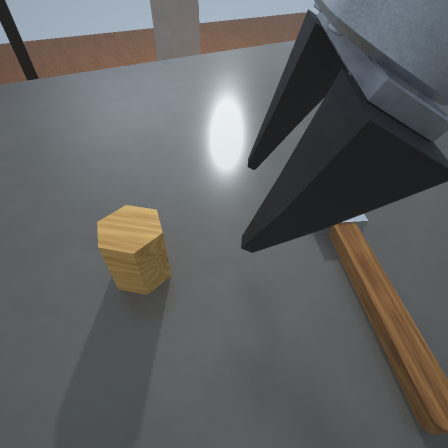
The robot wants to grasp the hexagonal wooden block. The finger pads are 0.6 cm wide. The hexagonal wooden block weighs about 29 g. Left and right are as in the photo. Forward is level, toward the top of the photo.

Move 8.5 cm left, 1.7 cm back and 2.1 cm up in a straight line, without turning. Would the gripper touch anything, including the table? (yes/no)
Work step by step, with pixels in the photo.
Path of the gripper's tip: (248, 199) to (58, 185)
Height above the table: 6.6 cm to 8.7 cm
Nothing is in the way.
Answer: no
